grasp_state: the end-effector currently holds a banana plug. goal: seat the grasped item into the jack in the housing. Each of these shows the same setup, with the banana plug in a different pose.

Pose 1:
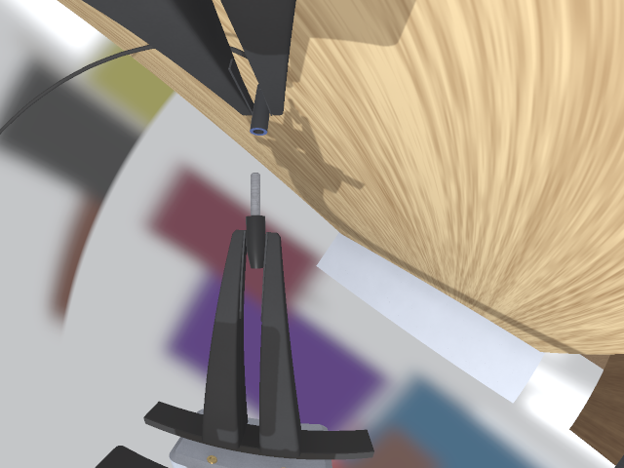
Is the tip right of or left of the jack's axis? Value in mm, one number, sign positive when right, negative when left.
0.8
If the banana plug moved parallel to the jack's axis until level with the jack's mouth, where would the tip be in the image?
[259, 136]

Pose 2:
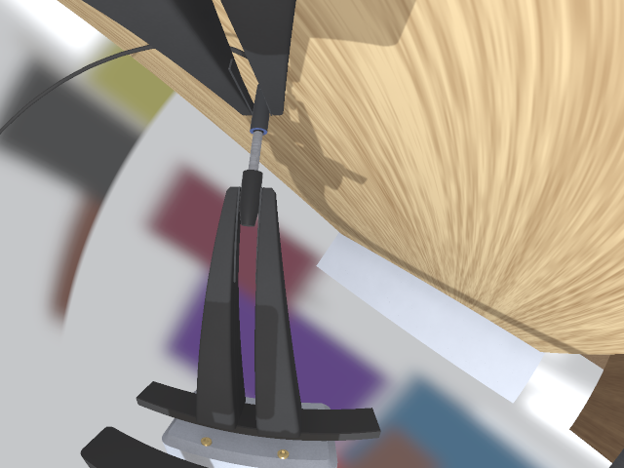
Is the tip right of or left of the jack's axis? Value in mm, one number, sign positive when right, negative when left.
-0.1
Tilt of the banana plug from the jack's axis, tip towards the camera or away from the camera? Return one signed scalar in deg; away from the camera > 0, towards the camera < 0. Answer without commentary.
3
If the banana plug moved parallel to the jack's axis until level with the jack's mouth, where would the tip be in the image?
[258, 131]

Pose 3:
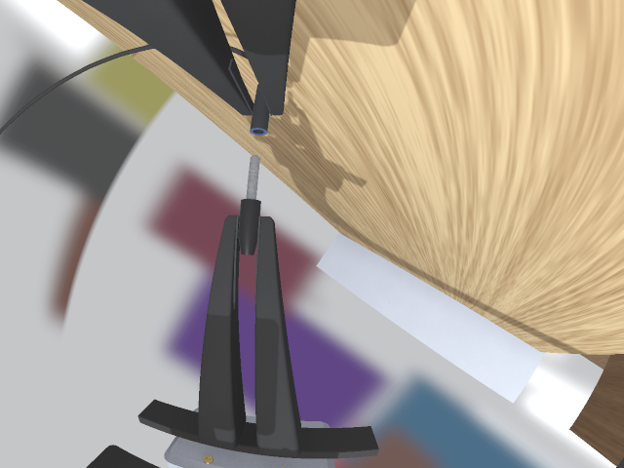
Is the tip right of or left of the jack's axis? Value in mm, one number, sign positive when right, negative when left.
0.0
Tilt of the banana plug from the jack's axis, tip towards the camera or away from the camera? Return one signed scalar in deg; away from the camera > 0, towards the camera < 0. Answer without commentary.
0
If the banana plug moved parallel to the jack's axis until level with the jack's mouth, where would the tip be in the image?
[258, 131]

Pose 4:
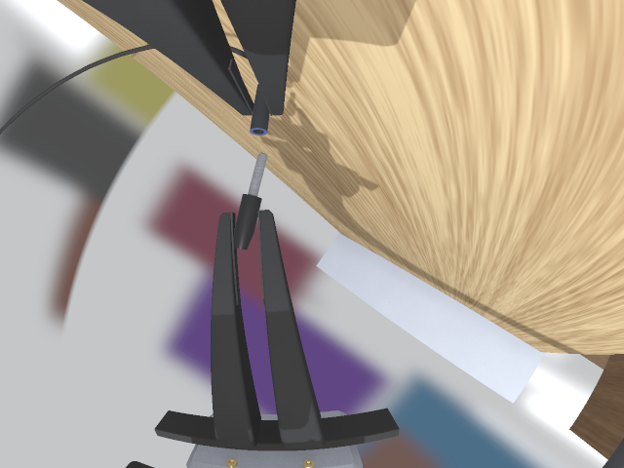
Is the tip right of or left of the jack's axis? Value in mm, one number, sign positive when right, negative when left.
3.1
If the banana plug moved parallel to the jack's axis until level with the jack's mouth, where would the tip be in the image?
[265, 133]

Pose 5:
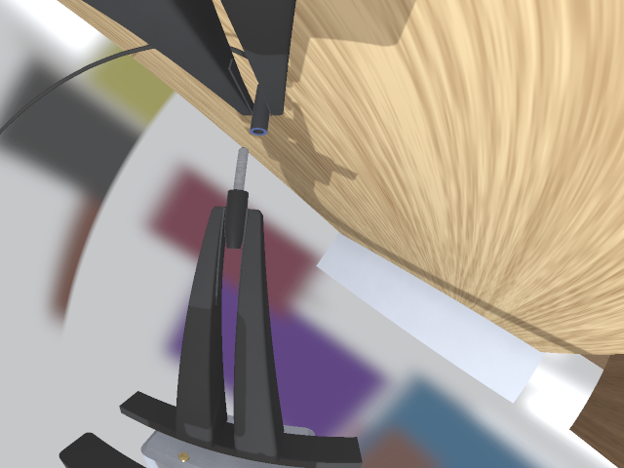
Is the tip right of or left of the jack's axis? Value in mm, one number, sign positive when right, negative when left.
-4.9
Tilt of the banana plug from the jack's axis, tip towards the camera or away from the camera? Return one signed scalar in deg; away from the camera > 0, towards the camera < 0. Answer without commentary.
6
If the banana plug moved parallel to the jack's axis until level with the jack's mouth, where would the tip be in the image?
[246, 128]
